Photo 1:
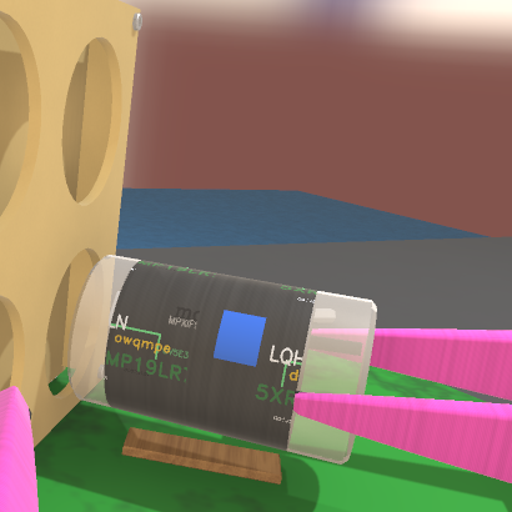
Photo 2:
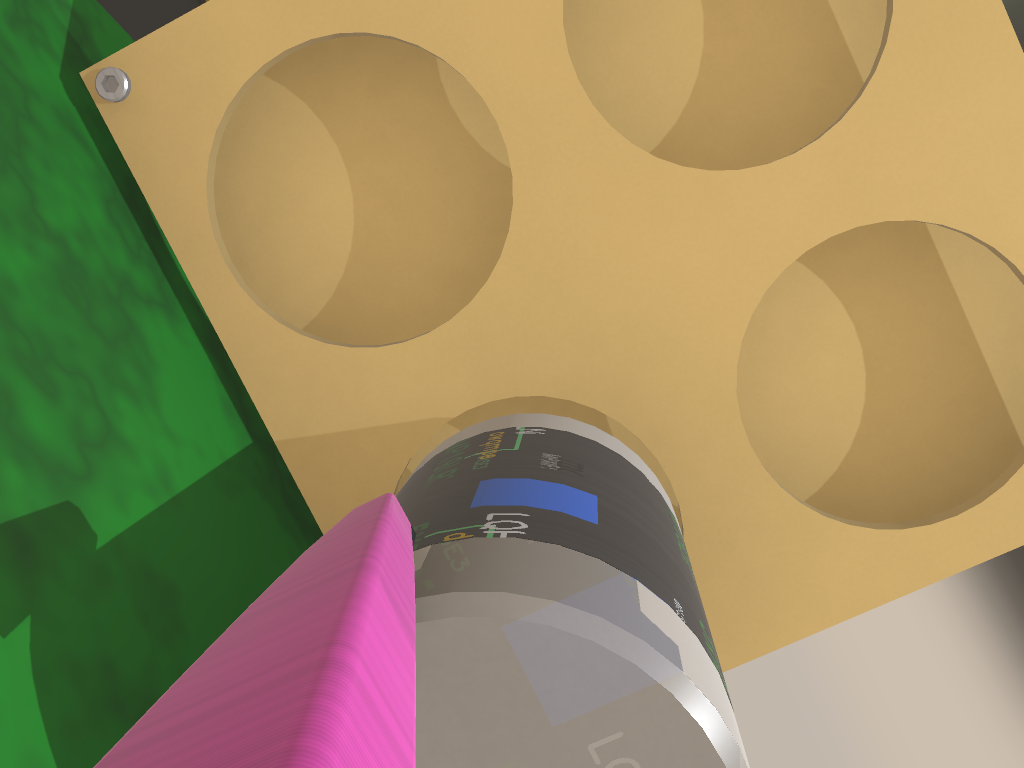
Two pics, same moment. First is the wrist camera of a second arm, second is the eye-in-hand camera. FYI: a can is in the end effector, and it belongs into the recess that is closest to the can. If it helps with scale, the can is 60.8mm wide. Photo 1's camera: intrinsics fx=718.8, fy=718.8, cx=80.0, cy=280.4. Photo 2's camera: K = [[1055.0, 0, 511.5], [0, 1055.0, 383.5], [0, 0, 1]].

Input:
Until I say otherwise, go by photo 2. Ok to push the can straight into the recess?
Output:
Yes. It's lined up and straight, so push it straight in.
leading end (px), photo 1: (94, 326)
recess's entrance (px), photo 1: (76, 323)
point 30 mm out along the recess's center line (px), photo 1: (145, 338)
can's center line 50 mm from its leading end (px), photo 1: (213, 351)
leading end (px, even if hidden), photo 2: (533, 556)
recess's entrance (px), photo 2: (533, 542)
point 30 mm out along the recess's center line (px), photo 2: (525, 592)
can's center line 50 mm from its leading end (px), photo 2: (517, 656)
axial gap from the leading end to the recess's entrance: 7.5 mm
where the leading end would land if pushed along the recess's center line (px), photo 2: (535, 544)
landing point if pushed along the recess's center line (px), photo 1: (77, 322)
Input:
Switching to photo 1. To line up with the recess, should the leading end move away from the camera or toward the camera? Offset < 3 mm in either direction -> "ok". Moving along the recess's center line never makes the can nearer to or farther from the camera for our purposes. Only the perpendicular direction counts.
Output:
ok
